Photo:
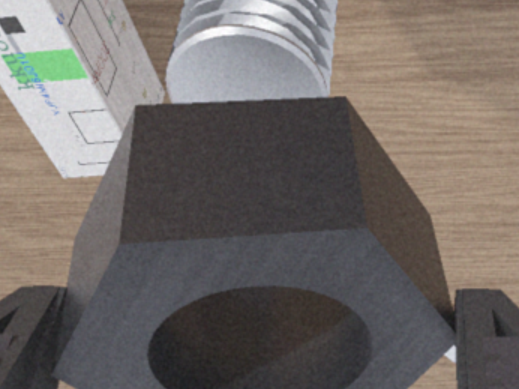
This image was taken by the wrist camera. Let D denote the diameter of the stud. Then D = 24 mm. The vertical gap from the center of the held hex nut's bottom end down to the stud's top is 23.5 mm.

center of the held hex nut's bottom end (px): [258, 224]
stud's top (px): [247, 97]
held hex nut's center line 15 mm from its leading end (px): [261, 318]
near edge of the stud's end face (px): [256, 36]
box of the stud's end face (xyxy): [170, 34, 322, 151]
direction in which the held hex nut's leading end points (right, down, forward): [-0.15, -0.76, 0.63]
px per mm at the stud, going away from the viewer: 5.2
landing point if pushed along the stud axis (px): [276, 98]
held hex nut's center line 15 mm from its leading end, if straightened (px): [243, 324]
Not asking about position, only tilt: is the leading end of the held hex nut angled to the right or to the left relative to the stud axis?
left
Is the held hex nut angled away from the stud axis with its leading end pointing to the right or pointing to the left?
left
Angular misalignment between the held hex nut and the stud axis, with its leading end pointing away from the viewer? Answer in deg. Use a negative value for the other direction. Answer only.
+7
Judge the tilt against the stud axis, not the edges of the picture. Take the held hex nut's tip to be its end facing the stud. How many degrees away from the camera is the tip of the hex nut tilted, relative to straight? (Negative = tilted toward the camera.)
7°
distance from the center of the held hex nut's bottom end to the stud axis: 4 mm
